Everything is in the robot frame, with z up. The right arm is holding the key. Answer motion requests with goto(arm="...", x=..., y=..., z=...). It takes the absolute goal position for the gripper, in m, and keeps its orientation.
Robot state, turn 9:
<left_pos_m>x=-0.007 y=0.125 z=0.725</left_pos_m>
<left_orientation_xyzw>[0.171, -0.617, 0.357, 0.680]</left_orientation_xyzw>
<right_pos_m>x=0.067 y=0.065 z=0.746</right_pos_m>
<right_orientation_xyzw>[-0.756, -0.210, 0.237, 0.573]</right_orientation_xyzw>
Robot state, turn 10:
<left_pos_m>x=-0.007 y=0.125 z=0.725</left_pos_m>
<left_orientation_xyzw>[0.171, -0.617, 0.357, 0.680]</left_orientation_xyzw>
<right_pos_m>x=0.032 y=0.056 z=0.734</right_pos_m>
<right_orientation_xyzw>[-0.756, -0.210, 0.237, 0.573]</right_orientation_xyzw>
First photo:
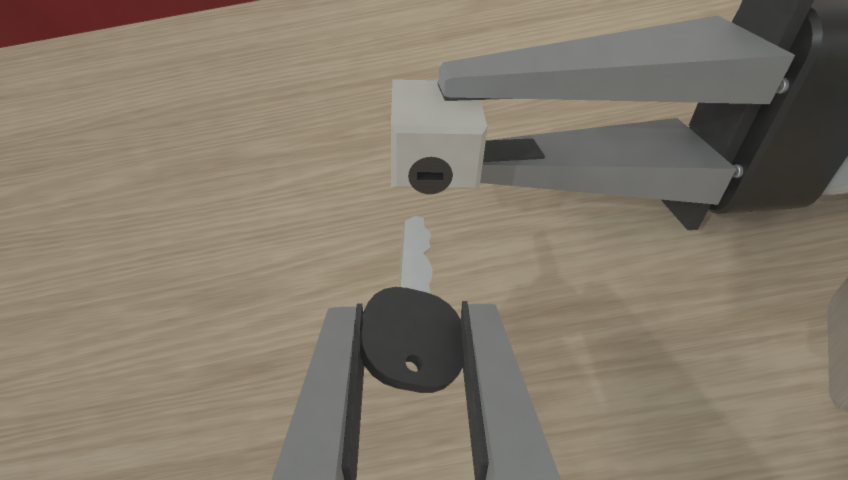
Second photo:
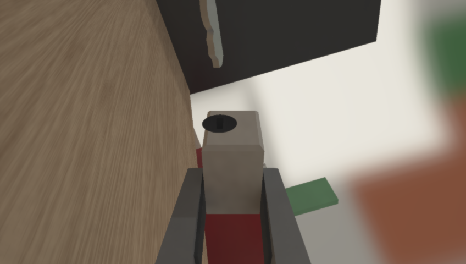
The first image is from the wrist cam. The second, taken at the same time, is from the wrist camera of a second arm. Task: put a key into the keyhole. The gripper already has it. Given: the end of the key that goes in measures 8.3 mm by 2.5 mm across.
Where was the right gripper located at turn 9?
x=0.067 y=0.065 z=0.746
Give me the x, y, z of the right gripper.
x=0.032 y=0.056 z=0.734
